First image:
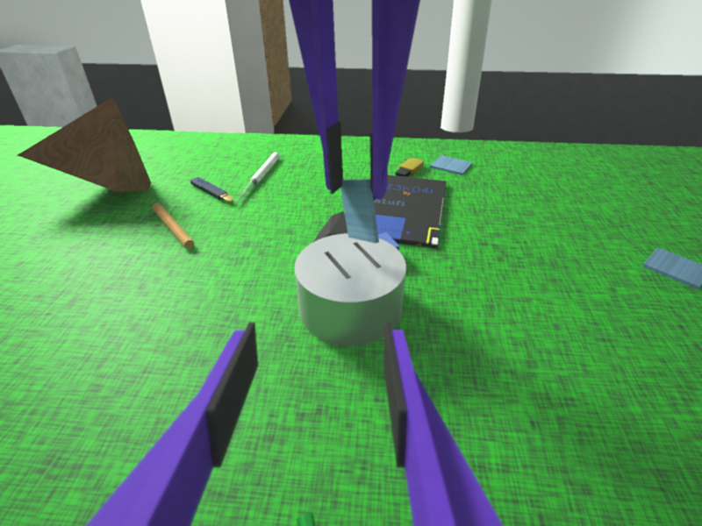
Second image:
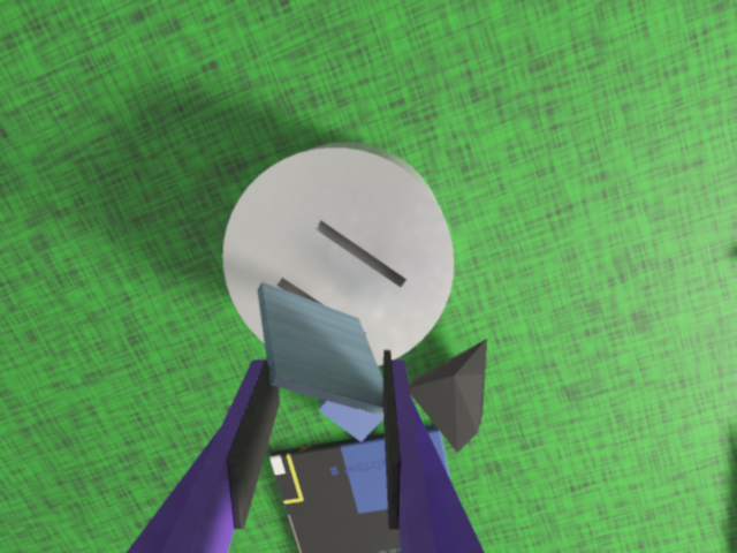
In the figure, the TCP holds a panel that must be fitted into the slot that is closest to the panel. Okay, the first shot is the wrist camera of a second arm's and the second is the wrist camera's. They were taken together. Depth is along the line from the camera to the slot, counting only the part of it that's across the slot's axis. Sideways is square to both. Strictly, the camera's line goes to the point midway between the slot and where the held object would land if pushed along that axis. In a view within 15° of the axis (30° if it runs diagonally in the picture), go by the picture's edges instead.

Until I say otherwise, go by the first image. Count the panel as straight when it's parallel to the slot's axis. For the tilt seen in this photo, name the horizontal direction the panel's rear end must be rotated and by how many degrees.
Right, 9.4°
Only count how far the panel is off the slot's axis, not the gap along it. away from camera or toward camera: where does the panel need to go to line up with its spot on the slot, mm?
away from camera, 7 mm
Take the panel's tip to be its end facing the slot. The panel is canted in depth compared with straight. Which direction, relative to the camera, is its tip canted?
Toward the camera
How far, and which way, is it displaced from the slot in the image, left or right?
2 mm left
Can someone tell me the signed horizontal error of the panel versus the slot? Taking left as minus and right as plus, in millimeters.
-2 mm
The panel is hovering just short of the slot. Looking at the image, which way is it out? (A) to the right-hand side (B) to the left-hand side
B
